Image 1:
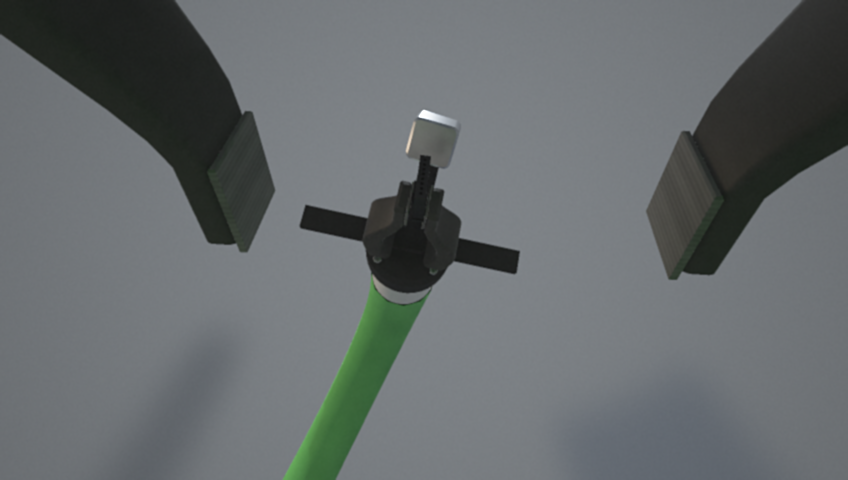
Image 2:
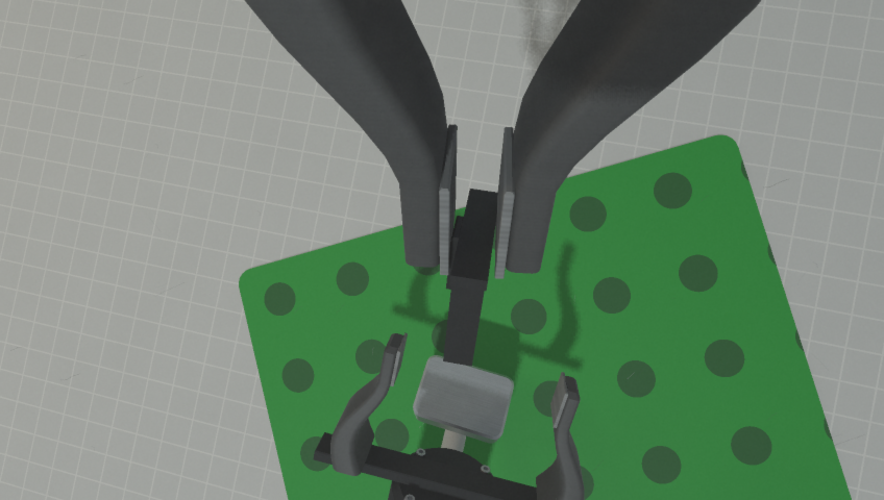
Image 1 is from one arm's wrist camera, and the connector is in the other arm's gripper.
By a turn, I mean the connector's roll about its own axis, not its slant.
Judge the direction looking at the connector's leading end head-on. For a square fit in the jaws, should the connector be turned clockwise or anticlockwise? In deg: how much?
clockwise, 4 deg
